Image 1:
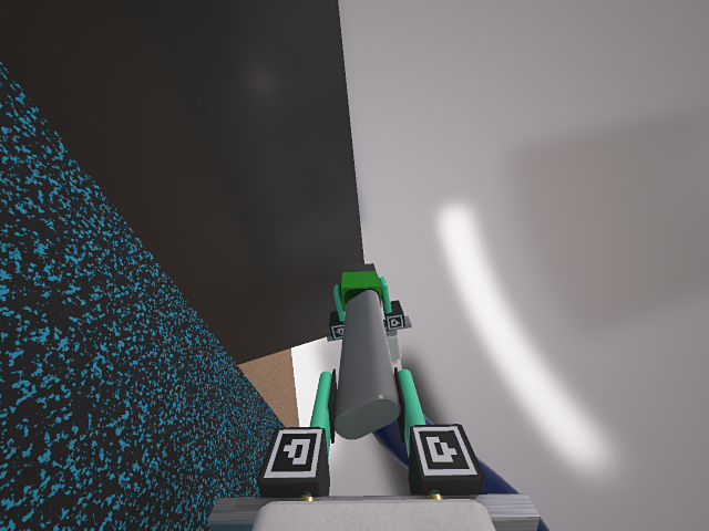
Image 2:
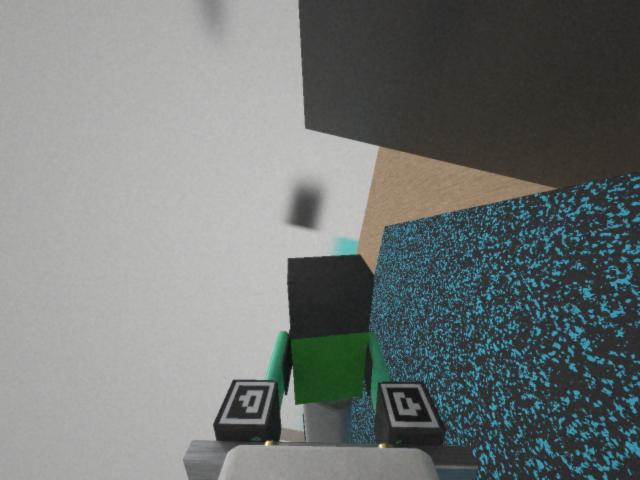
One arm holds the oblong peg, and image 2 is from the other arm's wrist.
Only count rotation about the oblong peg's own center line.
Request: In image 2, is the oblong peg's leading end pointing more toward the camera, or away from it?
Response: Toward

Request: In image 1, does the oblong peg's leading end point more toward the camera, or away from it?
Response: Away

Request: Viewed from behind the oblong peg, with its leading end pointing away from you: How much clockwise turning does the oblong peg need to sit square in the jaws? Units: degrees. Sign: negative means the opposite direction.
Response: 31
